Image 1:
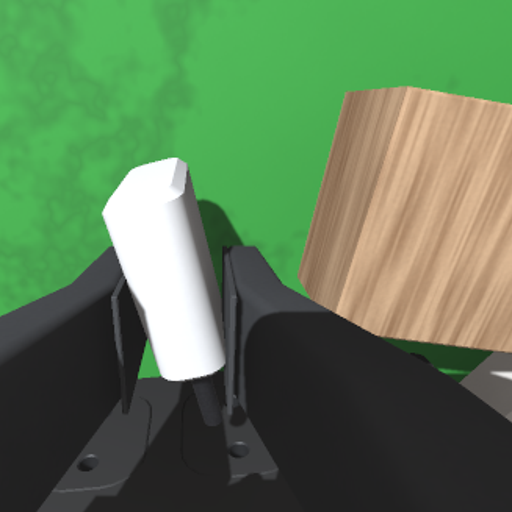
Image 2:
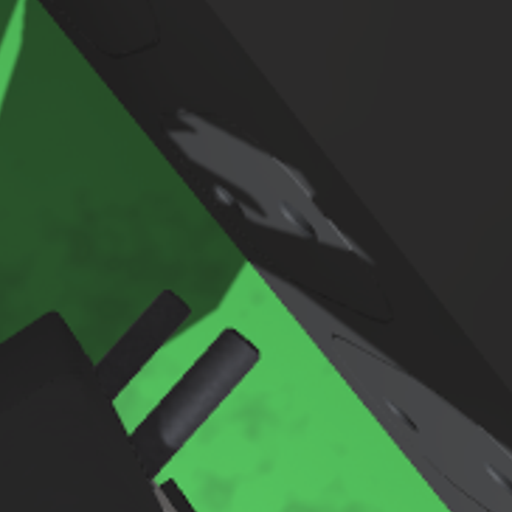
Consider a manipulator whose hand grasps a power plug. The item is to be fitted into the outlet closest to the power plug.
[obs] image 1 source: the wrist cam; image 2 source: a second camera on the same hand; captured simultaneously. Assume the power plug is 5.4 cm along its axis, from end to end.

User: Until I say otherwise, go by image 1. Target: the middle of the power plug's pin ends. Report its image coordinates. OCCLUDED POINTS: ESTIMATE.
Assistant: (212, 393)

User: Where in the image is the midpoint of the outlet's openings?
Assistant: (235, 423)

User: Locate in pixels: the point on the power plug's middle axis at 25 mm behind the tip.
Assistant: (187, 307)

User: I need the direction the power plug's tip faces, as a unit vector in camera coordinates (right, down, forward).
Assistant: [0.24, 0.85, 0.47]

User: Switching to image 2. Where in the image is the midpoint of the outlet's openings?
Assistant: (259, 208)

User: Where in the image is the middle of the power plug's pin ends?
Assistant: (209, 316)

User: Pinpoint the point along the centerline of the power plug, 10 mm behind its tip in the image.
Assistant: (150, 382)

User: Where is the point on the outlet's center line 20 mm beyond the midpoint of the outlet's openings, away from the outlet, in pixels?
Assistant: (125, 318)

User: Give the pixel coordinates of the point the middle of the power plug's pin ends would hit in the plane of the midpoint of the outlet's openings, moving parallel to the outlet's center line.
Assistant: (296, 245)

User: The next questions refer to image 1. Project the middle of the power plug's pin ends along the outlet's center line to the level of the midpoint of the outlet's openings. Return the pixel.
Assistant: (217, 432)

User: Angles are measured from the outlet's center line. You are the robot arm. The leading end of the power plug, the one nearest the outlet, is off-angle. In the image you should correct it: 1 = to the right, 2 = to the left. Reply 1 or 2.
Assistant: 2

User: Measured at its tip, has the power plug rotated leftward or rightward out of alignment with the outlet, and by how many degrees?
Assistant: Rightward, 8.1°

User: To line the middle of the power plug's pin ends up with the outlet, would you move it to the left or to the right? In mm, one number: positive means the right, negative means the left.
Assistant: +4.9

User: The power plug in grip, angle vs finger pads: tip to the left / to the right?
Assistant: right

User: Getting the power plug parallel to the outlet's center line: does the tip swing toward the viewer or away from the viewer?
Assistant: toward

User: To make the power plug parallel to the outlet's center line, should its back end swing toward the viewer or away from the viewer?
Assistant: away

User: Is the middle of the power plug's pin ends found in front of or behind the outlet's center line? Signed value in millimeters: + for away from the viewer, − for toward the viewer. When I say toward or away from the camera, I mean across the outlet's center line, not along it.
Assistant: -2.9

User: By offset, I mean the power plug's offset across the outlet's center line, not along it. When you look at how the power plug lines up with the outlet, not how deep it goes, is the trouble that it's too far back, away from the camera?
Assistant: No

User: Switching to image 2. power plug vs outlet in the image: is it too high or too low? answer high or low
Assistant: low

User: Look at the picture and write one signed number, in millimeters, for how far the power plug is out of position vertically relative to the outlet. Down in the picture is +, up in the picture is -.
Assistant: +5.7 mm
